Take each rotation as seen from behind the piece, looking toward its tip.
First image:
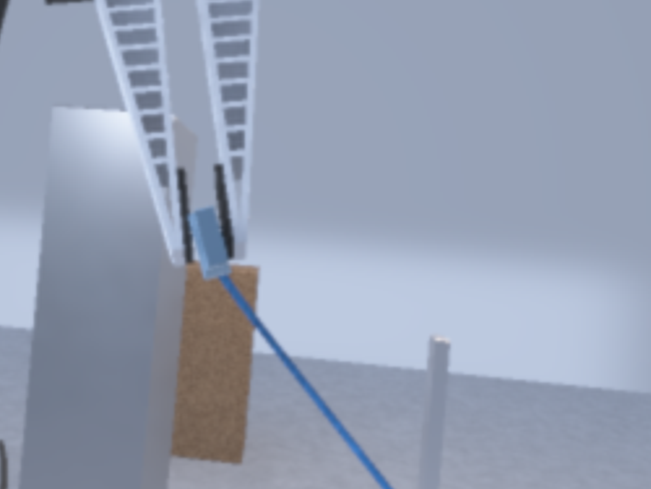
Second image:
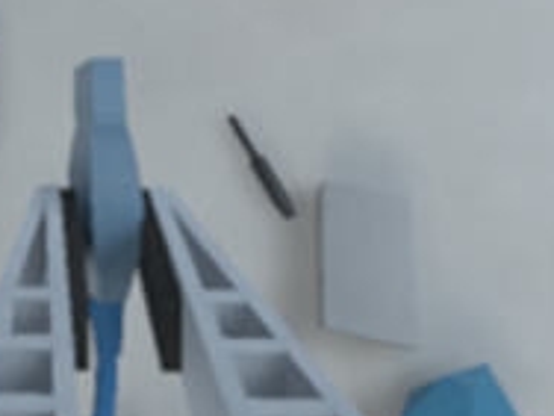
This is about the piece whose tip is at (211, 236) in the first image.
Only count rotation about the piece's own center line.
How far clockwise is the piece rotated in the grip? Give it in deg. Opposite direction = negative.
9
